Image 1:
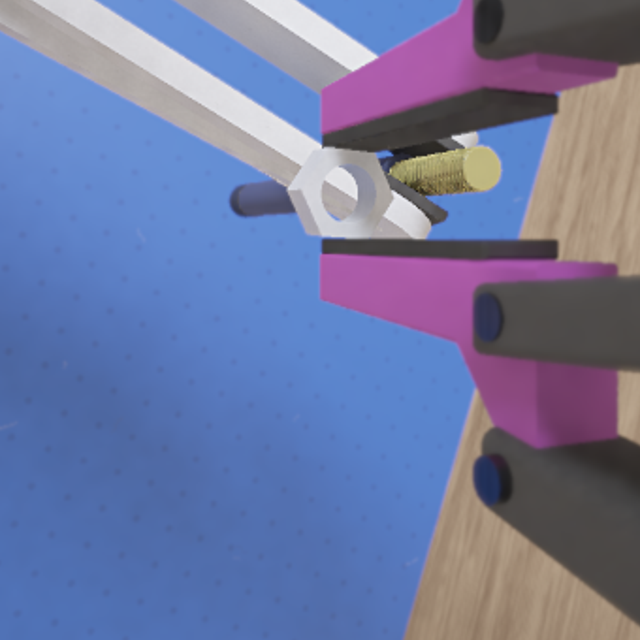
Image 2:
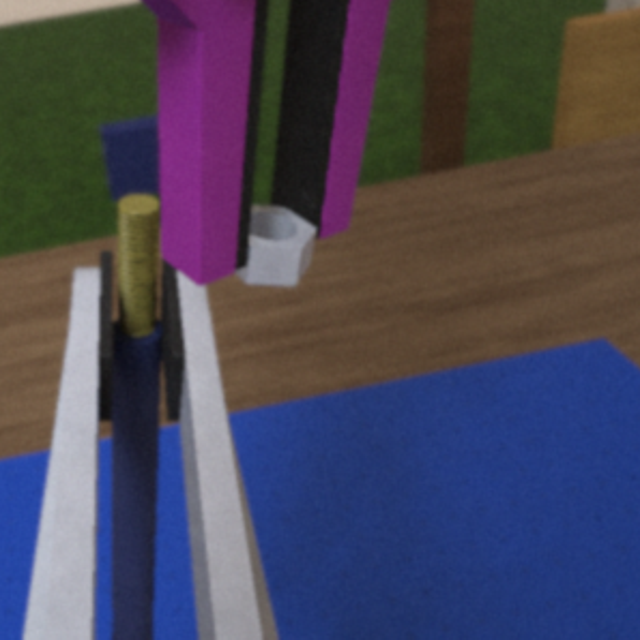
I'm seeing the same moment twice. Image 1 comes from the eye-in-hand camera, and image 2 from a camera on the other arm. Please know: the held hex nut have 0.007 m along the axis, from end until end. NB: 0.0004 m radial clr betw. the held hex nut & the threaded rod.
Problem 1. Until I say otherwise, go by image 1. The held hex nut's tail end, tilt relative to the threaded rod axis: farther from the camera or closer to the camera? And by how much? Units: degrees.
2° closer

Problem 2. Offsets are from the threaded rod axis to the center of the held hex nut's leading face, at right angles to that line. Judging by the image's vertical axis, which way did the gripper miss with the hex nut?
Down

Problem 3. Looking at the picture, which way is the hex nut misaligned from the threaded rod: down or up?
Down

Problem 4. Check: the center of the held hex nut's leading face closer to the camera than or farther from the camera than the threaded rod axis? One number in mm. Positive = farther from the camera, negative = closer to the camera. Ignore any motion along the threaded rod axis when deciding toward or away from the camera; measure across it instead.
-28.5

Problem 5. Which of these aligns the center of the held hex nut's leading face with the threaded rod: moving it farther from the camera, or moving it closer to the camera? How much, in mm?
28.5 mm farther

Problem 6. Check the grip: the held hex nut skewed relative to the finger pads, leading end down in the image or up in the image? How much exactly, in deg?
2° up

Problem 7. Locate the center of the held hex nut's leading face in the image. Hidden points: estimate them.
(331, 194)

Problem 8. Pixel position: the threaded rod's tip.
(483, 168)

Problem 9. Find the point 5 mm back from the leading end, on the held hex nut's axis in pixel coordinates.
(344, 194)

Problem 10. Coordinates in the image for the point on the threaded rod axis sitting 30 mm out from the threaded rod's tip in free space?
(606, 151)

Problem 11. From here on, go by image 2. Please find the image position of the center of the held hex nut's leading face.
(263, 262)

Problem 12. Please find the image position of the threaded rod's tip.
(139, 203)

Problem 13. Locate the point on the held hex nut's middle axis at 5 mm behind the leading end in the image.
(267, 235)

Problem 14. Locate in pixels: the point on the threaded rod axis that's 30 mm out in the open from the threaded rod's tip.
(141, 49)

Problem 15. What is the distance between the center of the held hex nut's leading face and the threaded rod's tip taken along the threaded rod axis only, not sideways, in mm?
0.7

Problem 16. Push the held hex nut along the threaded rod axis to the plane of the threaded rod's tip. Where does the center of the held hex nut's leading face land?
(263, 266)

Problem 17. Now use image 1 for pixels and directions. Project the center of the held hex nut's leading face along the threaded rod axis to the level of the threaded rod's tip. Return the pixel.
(330, 194)
